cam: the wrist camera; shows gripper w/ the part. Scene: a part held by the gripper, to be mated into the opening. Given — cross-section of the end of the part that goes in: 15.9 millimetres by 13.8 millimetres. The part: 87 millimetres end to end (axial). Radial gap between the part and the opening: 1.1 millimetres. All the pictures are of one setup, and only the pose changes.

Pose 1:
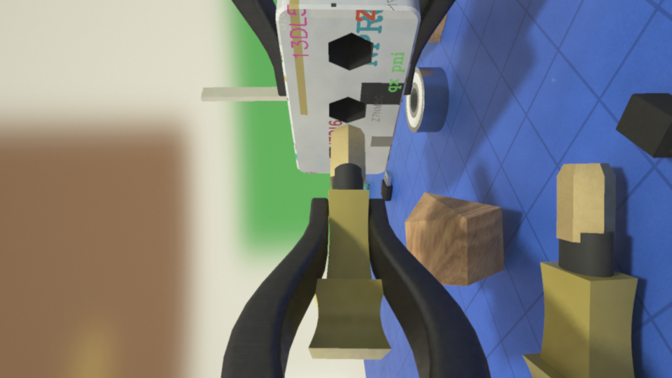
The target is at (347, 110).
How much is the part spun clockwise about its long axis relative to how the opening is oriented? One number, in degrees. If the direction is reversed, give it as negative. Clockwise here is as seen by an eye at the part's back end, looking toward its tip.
0.0

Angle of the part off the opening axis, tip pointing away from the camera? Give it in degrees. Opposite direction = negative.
0.0

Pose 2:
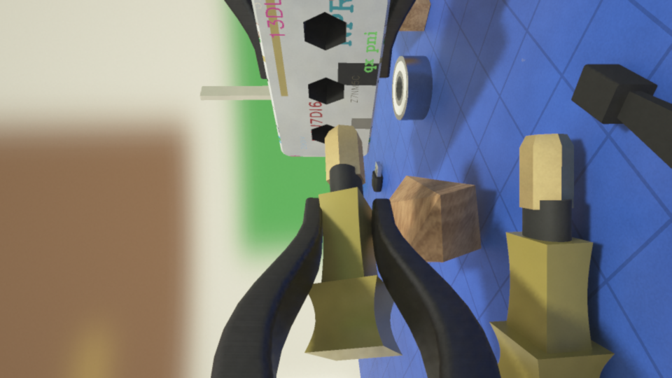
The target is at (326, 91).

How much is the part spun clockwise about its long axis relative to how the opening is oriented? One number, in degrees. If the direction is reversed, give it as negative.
-18.9

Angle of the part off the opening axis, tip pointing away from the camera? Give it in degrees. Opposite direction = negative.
0.0

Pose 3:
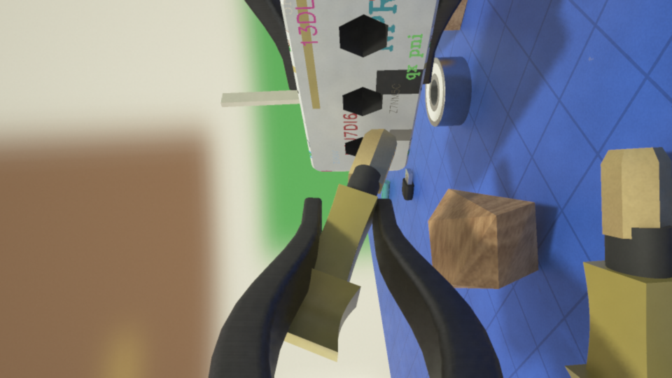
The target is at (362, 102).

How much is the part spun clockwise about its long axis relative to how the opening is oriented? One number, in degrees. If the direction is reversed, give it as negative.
3.2
